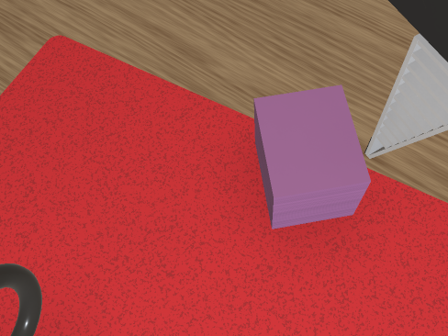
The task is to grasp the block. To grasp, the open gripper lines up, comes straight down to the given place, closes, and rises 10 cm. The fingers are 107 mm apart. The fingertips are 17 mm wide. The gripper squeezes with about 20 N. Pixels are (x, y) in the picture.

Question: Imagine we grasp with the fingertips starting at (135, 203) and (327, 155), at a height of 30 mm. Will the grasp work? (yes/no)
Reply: no
